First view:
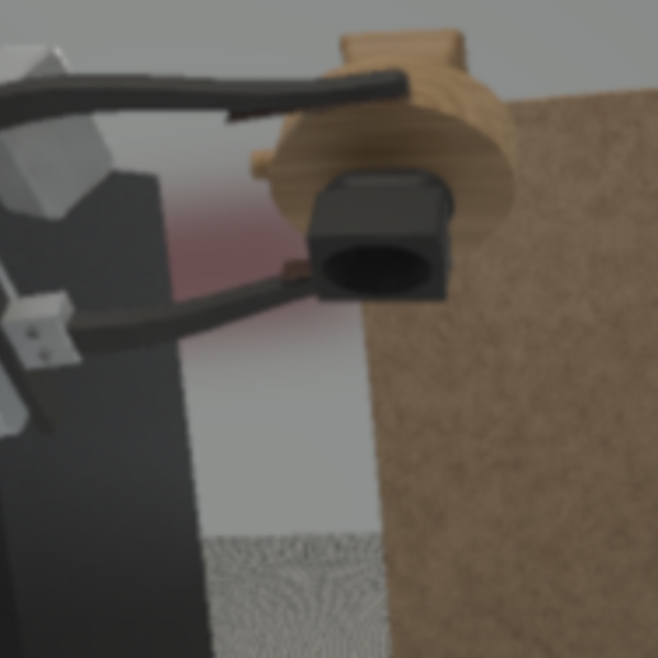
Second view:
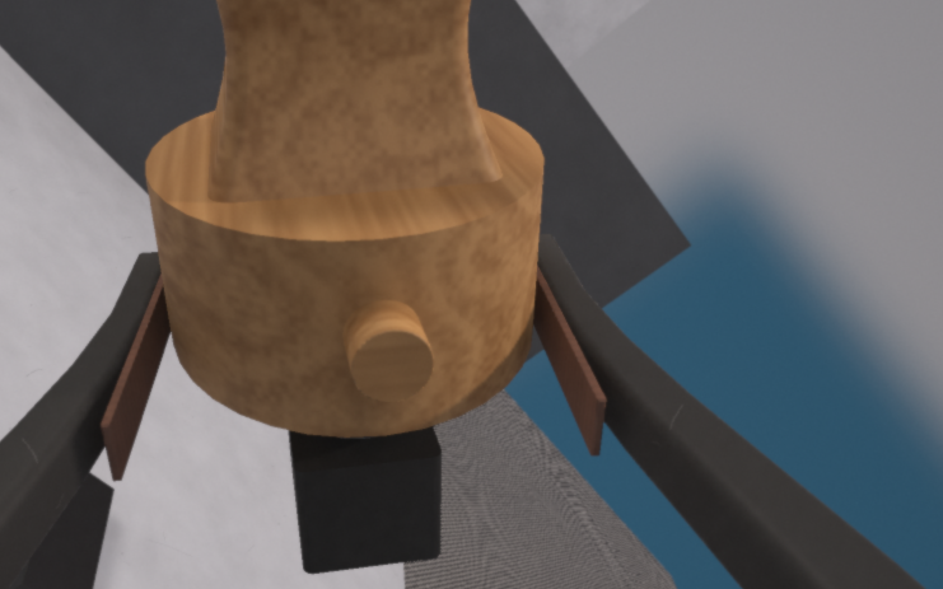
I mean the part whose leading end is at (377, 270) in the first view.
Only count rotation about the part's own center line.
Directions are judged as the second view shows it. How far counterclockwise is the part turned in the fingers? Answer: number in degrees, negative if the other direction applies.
5.9
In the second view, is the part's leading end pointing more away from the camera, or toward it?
Away
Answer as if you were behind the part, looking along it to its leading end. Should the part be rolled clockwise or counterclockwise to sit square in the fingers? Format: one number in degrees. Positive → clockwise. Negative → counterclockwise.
5.9
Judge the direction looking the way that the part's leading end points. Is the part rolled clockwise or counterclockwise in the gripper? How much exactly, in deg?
Counterclockwise, 5.9°
